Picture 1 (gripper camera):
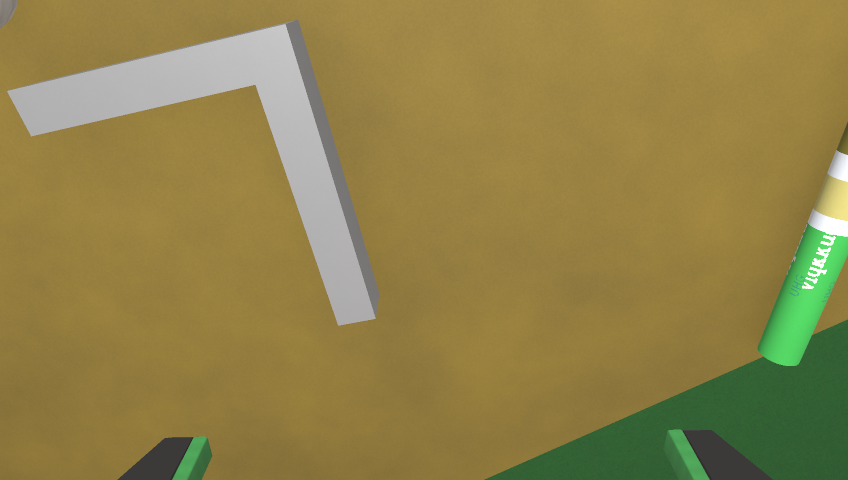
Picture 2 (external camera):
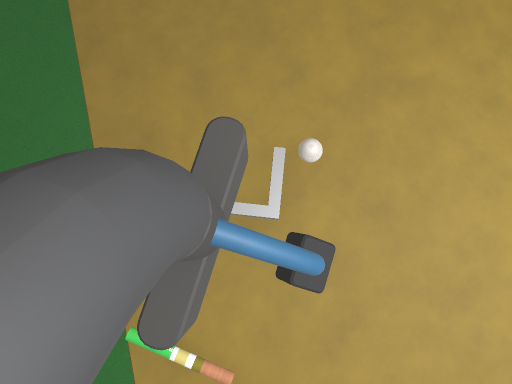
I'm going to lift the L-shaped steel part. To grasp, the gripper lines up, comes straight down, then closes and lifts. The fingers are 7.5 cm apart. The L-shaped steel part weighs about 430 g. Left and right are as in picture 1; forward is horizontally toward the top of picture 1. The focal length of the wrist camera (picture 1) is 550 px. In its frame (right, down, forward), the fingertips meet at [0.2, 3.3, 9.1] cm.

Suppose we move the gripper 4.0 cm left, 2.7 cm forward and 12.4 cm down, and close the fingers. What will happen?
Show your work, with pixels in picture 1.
Open fingertips: [211, 114] and [425, 109]
Their height above the table: 0.9 cm
Way in: clear.
The fingers overlap it by 1.0 cm from their tips.
Width at the pads: 1.5 cm
Once gripped, the pads press on it about 10° from head-on.
Weight: about 430 g
Center of mass: [249, 143], 2.1 cm horizontally from the middle of where it's gripped
The pads can hold that.
Answer: It's held firmly, and lifts cleanly.
